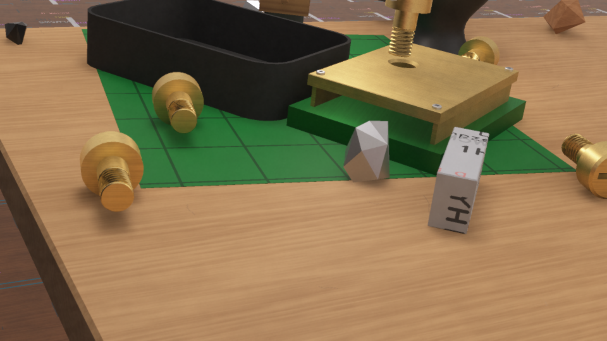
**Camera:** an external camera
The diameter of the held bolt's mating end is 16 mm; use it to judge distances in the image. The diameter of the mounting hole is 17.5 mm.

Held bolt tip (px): x=399, y=54
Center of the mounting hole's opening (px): x=403, y=63
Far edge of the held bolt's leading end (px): x=399, y=52
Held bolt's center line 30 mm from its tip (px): x=407, y=10
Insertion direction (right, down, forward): [-0.11, 0.91, 0.39]
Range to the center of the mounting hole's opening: 60.7 cm
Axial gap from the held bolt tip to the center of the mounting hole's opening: 5.9 mm
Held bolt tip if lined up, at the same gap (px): x=404, y=55
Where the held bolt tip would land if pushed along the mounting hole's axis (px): x=397, y=62
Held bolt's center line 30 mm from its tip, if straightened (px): x=405, y=10
